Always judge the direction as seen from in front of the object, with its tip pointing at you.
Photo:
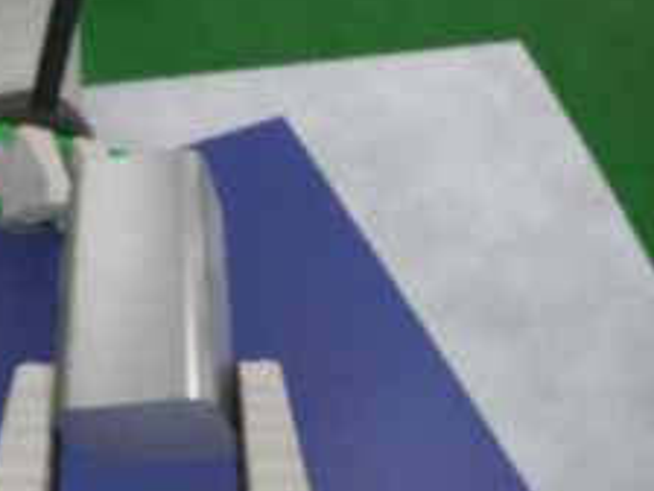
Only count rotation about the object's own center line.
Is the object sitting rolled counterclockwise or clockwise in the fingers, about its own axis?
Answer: clockwise
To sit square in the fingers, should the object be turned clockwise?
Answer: no
